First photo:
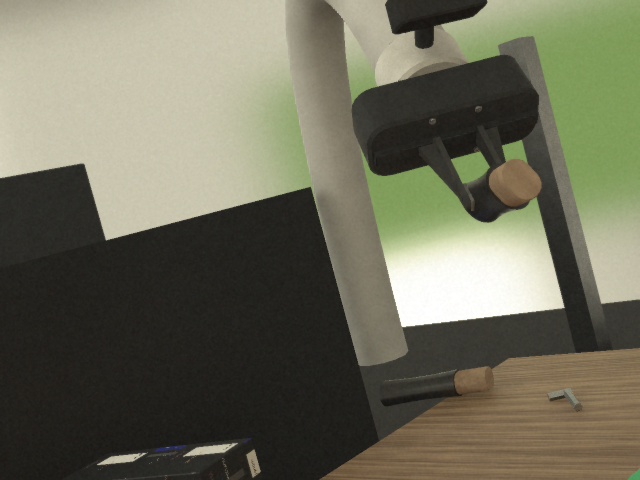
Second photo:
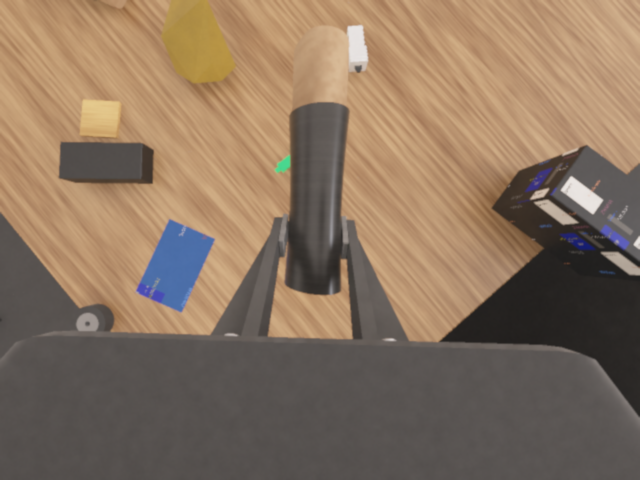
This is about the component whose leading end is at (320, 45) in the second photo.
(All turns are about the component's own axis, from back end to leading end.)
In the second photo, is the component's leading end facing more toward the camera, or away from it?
Away
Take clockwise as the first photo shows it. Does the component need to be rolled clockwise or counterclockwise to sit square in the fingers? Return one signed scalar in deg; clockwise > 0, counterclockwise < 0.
27
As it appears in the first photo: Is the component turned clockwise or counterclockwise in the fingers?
Counterclockwise
